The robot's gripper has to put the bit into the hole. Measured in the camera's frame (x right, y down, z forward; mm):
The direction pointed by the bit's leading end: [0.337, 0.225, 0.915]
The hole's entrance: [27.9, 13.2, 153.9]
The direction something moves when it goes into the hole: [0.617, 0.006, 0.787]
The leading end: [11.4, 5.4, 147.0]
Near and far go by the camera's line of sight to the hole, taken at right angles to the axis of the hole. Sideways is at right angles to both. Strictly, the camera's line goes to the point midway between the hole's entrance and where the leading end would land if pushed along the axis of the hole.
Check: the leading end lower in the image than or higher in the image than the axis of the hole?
Higher
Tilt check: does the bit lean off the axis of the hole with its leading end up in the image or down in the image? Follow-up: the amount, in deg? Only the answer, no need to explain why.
Down, 11 degrees
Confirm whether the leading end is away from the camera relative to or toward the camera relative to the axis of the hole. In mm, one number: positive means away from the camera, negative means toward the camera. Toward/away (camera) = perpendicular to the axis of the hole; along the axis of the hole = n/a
8
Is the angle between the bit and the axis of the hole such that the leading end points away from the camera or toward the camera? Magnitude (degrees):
Away, 19 degrees
